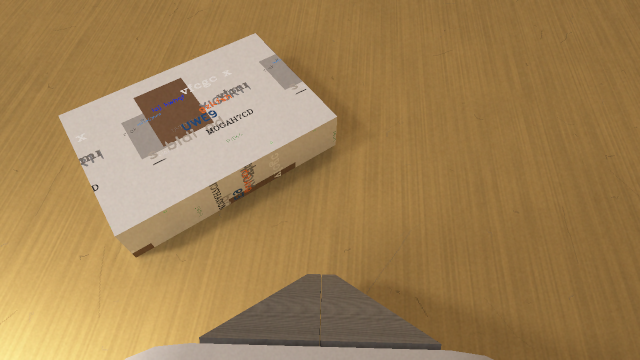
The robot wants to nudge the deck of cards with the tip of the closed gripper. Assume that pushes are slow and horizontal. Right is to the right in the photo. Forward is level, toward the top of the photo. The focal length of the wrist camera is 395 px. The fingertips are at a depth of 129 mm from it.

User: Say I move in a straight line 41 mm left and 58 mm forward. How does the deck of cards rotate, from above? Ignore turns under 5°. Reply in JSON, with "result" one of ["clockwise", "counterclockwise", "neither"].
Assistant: {"result": "neither"}

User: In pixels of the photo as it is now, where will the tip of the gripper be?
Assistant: [220, 151]

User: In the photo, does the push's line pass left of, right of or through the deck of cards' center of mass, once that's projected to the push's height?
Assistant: Through it

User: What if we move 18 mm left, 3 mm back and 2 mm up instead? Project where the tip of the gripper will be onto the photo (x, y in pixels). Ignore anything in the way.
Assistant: [265, 303]
